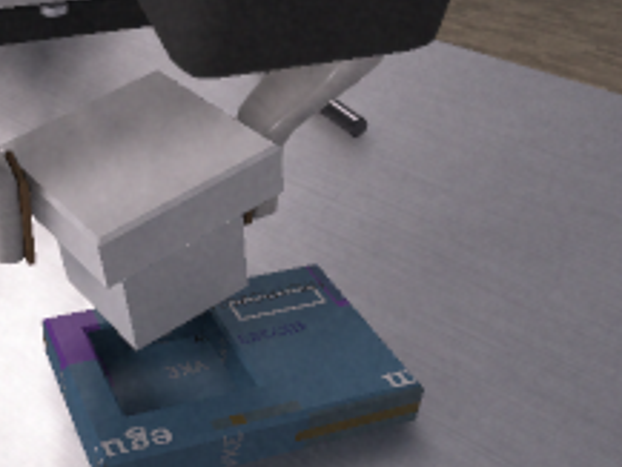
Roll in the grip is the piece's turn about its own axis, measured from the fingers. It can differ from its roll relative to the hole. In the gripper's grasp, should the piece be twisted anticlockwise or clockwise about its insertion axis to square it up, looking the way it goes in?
Clockwise

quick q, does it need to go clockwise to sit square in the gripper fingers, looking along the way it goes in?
yes

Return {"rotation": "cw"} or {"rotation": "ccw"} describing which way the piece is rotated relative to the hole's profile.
{"rotation": "ccw"}

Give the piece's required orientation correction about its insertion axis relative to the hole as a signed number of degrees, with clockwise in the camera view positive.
15°

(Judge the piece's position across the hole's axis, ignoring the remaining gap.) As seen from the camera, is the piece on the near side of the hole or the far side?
far

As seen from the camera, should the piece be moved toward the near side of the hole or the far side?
near

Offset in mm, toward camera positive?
-11.2 mm

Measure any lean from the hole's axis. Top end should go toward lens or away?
away

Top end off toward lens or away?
toward

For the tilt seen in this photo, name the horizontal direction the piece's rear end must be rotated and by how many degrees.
Right, 8°

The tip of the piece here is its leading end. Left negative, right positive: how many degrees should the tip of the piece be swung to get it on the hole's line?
-8°

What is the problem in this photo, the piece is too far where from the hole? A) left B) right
A

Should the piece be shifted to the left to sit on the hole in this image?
No

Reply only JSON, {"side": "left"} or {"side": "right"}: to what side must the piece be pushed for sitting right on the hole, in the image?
{"side": "right"}
